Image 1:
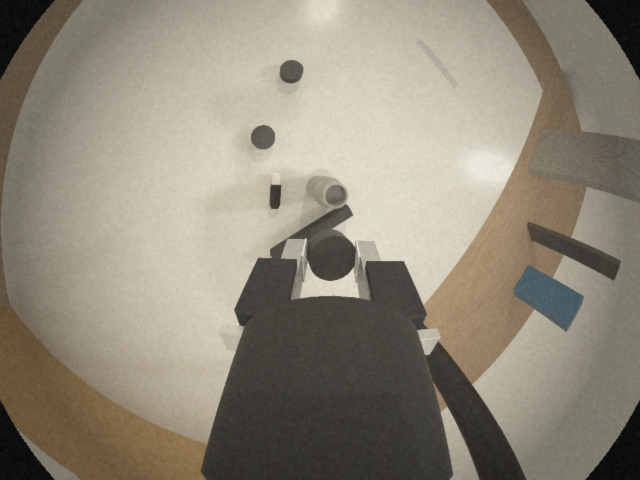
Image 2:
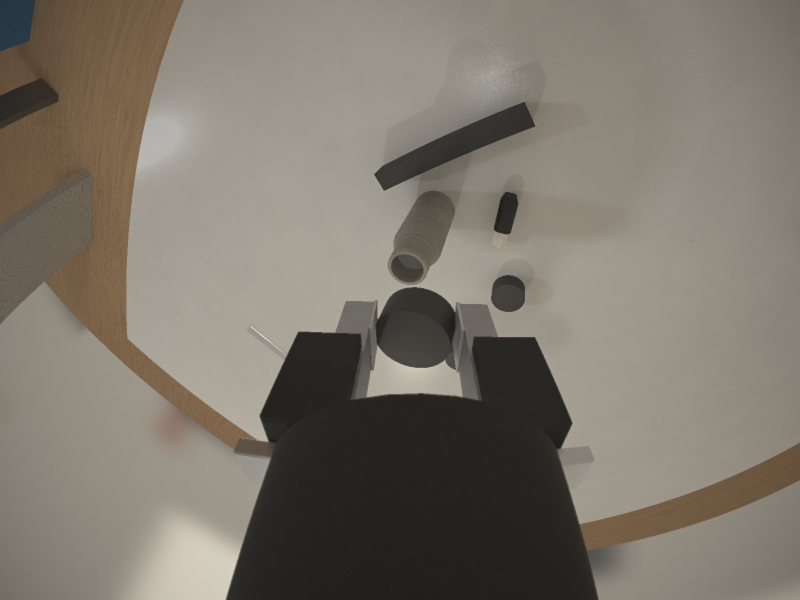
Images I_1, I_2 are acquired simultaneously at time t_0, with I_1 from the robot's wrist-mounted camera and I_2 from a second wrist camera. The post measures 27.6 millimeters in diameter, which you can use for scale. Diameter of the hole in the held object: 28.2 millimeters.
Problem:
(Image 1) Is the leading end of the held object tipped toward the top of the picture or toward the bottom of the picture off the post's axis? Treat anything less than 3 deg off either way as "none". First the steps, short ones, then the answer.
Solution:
Leading end at x=327, y=250
10 mm back along its center line: x=331, y=255
If it were straight, that would be at x=331, y=255
The difference has a component of 0.1 px toward the bottom of the picture
At about 1.36 px/mm, that's 0.1 / 1.36 = 0.1 mm
Its rear end leans asin(0.1 / 10) = 1° that way, so its leading end points toward the top of the picture
Answer: none
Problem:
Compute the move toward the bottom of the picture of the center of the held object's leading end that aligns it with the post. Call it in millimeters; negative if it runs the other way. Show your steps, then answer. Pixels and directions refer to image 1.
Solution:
Leading end at x=327, y=250, post at x=336, y=195
Gap along the axis ≈ 75.8 mm
Pushed straight on, it lands at x=311, y=224
Its miss has a component of 28.0 px toward the bottom of the picture
Scale that way ≈ 0.95 px/mm
Offset = 28.0 / 0.95 = 29.5 mm
Answer: -29.5
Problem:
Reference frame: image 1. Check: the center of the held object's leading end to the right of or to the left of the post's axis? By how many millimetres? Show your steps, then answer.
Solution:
Leading end at x=327, y=250, post at x=336, y=195
Gap along the axis ≈ 75.8 mm
Pushed straight on, it lands at x=311, y=224
Its miss has a component of 24.7 px to the left
Scale that way ≈ 0.95 px/mm
Offset = 24.7 / 0.95 = 26.0 mm
Answer: 26.0 mm left
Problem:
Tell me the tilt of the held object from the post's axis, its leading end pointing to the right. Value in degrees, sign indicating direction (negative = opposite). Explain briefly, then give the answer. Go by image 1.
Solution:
Leading end at x=327, y=250
10 mm back along its center line: x=331, y=255
If it were straight, that would be at x=331, y=255
The difference has a component of 0.0 px to the right
At about 1.44 px/mm, that's 0.0 / 1.44 = 0.0 mm
Its rear end leans asin(0.0 / 10) = 0° that way
Answer: 0
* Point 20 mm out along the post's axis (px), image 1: x=341, y=198
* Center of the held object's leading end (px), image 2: x=420, y=316
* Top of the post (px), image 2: x=407, y=268
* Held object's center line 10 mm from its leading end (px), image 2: x=414, y=331
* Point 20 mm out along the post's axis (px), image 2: x=398, y=286
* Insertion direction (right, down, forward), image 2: [0.27, -0.62, 0.74]
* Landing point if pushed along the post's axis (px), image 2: x=448, y=235
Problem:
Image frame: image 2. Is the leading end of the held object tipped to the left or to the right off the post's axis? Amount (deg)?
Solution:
0 deg
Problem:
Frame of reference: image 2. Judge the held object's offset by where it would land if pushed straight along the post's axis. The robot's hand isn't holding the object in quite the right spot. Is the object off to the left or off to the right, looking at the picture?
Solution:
It's off to the right.
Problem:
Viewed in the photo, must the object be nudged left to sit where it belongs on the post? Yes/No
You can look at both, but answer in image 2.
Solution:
Yes
